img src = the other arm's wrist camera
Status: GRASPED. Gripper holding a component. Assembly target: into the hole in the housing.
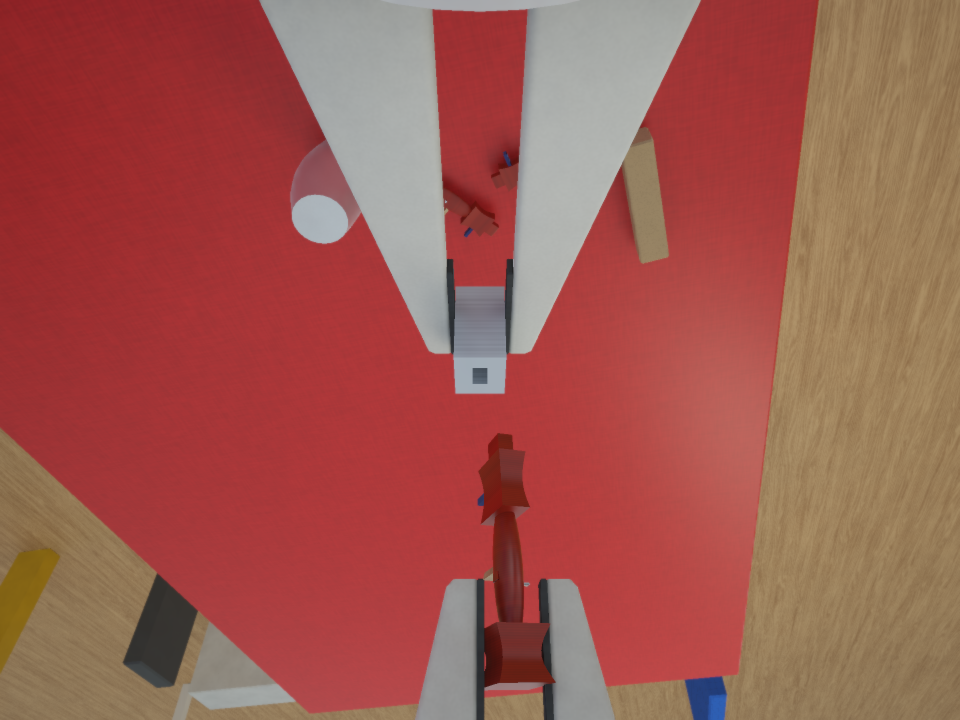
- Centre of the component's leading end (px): [499, 439]
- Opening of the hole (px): [479, 376]
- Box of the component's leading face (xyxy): [487, 432, 512, 445]
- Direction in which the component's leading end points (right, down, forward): [-0.04, -0.85, 0.52]
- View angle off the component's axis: 65°

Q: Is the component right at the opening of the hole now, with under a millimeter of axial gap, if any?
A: No
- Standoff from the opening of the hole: 18.5 mm
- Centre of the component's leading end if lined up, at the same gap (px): [479, 438]
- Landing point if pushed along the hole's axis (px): [498, 377]

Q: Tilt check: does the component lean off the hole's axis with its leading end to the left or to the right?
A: Left

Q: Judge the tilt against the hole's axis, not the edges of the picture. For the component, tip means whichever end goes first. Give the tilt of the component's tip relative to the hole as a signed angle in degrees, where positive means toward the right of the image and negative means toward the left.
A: -2°

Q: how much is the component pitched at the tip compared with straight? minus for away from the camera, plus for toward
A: +5°

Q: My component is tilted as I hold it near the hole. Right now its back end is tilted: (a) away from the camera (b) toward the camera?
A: a

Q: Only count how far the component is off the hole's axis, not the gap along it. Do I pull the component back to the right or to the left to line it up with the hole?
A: left

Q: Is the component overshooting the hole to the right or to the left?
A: right

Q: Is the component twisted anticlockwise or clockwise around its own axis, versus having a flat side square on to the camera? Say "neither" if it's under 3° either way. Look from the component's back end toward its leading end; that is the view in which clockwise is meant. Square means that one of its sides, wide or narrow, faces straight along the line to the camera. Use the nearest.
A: Clockwise

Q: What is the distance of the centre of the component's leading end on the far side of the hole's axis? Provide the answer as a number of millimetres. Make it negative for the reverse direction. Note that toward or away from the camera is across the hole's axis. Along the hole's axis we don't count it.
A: 0.5

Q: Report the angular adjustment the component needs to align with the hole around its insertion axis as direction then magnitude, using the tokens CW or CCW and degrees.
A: CCW 20

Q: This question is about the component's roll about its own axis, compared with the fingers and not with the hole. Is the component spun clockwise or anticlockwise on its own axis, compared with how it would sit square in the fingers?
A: Clockwise
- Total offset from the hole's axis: 4.8 mm
